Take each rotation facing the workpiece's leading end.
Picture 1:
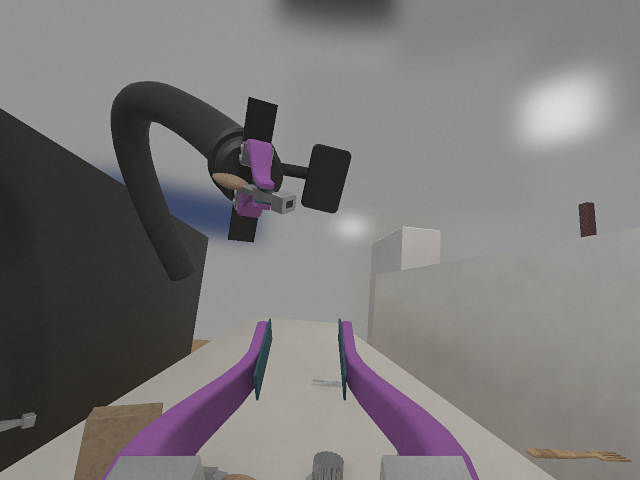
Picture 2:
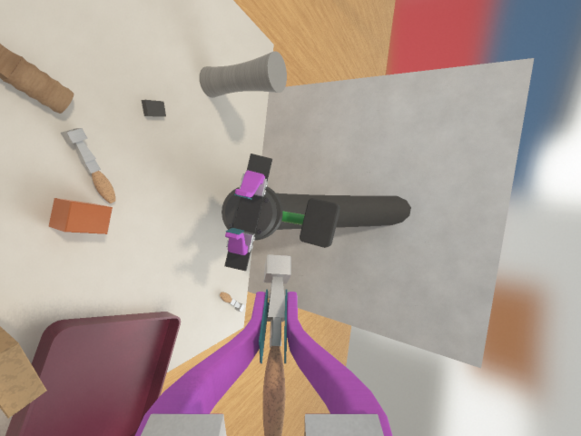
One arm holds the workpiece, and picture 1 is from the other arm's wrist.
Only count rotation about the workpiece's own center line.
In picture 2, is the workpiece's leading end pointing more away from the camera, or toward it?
Away
